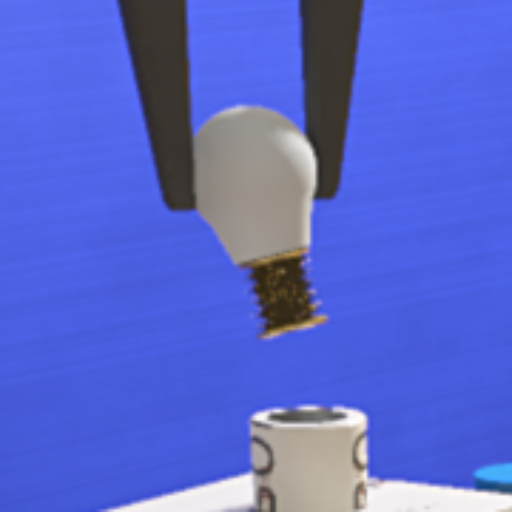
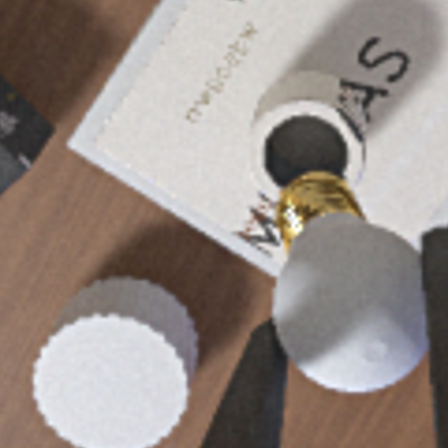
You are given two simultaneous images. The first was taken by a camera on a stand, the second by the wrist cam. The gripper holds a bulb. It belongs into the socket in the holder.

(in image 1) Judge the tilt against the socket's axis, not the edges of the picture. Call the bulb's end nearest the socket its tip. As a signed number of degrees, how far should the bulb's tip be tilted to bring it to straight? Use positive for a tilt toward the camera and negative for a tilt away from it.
-7.3°

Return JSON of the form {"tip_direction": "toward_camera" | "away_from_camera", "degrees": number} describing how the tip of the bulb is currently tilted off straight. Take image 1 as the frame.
{"tip_direction": "toward_camera", "degrees": 7.3}

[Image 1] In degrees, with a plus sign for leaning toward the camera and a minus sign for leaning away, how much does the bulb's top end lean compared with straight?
-7.3°

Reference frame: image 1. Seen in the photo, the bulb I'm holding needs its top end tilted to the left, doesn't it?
No

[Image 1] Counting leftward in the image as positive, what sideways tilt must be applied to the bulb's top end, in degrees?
-13.0°

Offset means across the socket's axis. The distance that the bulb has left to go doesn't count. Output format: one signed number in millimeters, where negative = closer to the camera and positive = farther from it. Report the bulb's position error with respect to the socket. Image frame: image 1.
3

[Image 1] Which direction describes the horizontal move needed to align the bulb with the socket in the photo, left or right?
Right

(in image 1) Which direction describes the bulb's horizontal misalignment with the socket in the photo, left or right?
Left

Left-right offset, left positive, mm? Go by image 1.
2 mm
